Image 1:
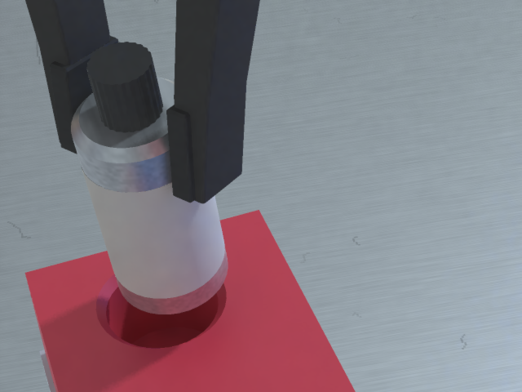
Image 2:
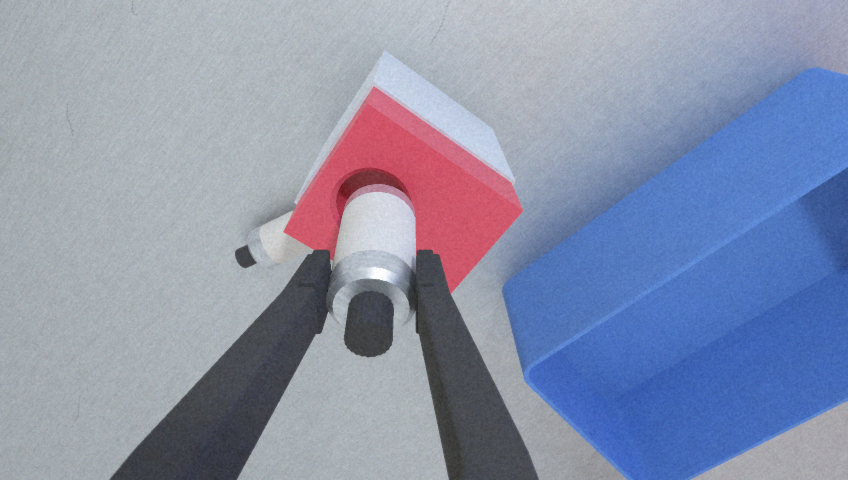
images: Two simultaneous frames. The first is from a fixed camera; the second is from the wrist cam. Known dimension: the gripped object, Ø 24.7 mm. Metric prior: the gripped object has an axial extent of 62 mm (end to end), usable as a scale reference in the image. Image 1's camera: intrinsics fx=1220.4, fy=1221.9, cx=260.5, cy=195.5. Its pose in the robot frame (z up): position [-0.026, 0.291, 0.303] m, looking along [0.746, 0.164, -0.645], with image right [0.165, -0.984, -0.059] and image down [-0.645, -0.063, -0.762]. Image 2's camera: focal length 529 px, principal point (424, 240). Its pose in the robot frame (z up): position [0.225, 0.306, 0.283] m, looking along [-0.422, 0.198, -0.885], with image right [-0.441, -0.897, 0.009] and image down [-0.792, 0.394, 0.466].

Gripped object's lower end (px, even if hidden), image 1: (174, 276)
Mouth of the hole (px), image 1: (161, 300)
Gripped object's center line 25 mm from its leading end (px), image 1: (154, 198)
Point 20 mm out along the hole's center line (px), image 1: (150, 234)
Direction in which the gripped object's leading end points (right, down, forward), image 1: [0.11, 0.69, 0.72]
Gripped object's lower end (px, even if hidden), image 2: (379, 212)
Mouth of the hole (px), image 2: (370, 206)
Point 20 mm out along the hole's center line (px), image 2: (366, 231)
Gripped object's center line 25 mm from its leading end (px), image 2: (375, 254)
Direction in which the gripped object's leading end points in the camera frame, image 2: [-0.02, -0.56, 0.83]
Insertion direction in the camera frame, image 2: [-0.01, -0.47, 0.88]
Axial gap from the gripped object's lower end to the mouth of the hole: 8 mm
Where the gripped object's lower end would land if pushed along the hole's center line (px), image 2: (381, 202)
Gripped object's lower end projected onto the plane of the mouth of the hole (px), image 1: (178, 303)
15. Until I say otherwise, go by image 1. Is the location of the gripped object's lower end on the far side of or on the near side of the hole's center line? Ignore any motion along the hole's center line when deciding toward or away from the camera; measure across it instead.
Near side
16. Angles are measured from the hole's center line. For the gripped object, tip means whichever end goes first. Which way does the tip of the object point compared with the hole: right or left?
Right
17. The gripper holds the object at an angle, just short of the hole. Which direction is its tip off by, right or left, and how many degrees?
Right, 4 degrees
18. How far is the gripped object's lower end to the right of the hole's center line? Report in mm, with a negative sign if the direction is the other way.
4
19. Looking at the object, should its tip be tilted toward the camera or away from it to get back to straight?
toward
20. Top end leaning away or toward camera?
toward
